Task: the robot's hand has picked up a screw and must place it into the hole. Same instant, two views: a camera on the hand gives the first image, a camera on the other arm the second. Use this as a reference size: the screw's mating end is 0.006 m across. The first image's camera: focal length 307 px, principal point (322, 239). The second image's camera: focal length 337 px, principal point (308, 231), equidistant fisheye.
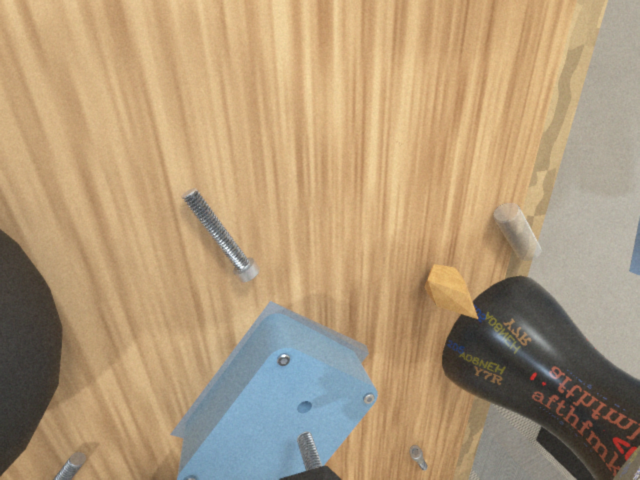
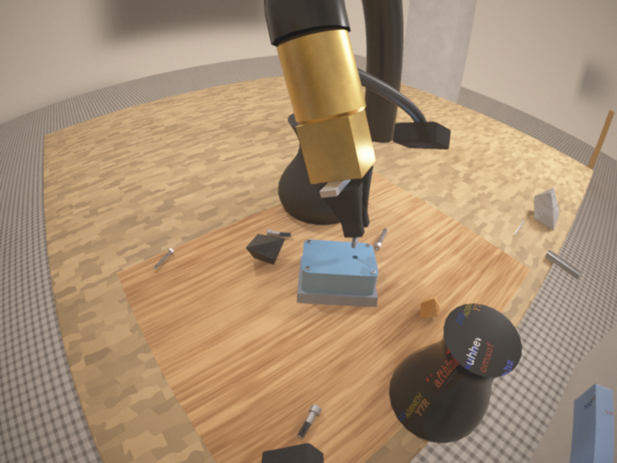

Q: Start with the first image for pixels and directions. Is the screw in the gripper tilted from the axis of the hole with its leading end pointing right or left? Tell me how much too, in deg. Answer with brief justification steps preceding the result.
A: Leading end at (304, 436)
10 mm back along its center line: (312, 462)
If it were straight, that would be at (310, 462)
The difference has a component of 1.7 px right
At about 2.96 px/mm, that's 1.7 / 2.96 = 0.6 mm
Its rear end leans asin(0.6 / 10) = 3° that way, so its leading end points left
=> left, 3°
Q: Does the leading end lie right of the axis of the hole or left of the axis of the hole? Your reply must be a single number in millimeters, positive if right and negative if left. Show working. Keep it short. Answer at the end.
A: Leading end at (304, 436), hole at (304, 407)
Gap along the axis ≈ 11.8 mm
Pushed straight in, it lands at (297, 411)
Its miss has a component of 7.7 px left
Scale that way ≈ 2.48 px/mm
Offset = 7.7 / 2.48 = 3.1 mm
=> -3.1
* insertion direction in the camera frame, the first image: [-0.28, -0.31, 0.91]
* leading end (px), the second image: (353, 246)
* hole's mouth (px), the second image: (355, 257)
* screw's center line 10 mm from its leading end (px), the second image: (355, 238)
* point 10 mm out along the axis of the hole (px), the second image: (356, 249)
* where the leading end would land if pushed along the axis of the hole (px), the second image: (352, 256)
